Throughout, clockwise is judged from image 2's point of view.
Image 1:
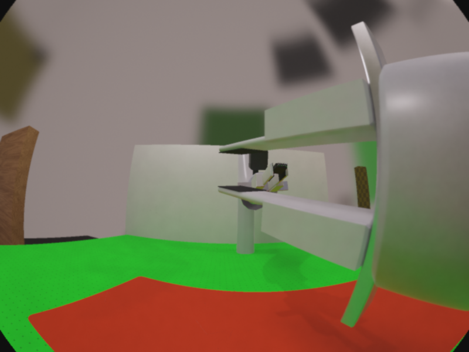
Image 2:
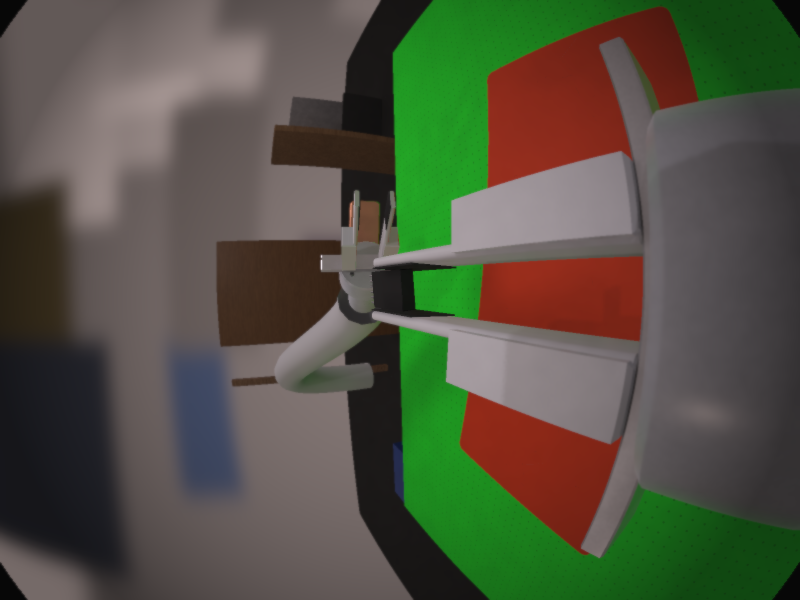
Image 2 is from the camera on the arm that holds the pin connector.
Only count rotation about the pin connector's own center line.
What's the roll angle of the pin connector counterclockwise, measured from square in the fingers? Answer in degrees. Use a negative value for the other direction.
7
